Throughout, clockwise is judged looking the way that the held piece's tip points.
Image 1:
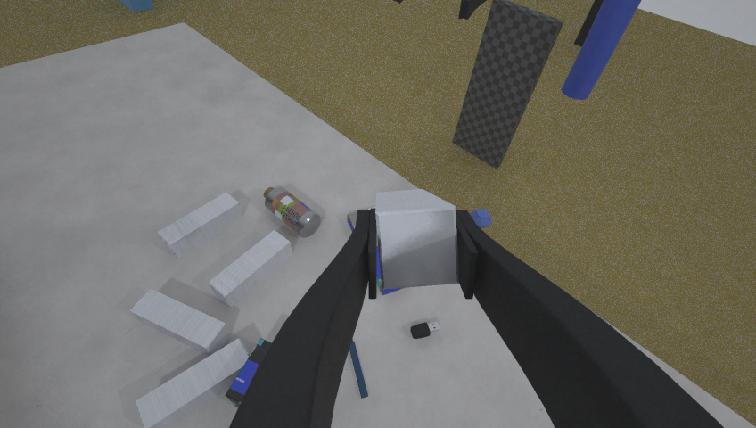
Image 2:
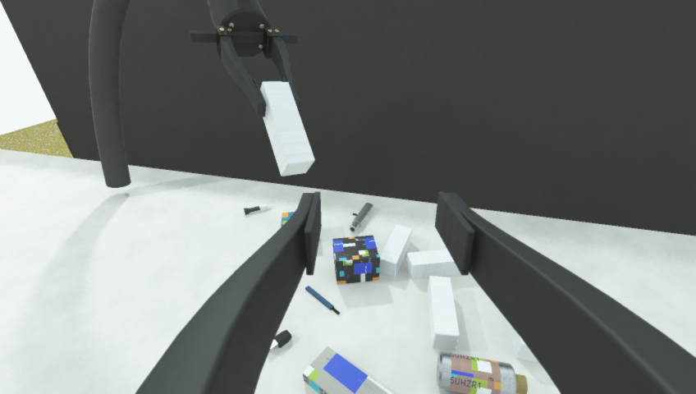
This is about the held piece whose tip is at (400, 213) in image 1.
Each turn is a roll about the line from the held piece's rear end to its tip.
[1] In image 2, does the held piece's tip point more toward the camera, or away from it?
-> toward

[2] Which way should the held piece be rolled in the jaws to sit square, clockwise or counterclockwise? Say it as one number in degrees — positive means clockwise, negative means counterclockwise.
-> 5

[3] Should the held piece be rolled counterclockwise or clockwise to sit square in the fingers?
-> clockwise
